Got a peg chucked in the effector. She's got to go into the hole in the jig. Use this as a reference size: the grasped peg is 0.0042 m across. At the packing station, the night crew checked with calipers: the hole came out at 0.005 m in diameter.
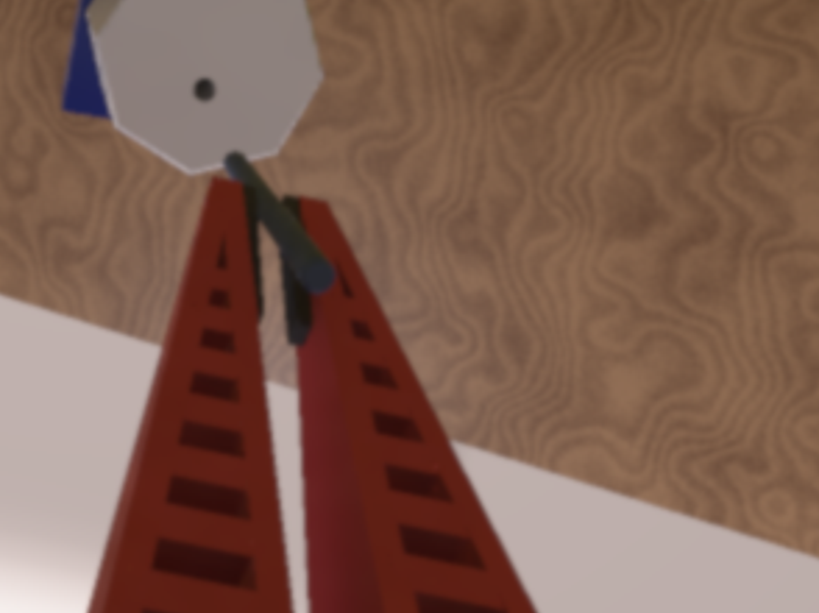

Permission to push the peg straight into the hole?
No. Move the peg 1.1 mm right and 4.8 mm up in the image. Then guide it straight in.

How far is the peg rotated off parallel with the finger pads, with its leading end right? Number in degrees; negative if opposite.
0

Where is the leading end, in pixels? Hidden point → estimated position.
x=234, y=162

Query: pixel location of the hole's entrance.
x=204, y=90

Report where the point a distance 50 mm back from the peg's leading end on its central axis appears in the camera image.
x=302, y=255

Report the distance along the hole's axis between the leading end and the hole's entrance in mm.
Can't tell exactly from nearly end-on: about 28 to 52 mm. A look from the side would settle it.

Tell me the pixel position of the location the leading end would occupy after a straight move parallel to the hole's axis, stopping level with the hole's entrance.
x=199, y=112

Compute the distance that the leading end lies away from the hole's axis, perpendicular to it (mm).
4.9 mm
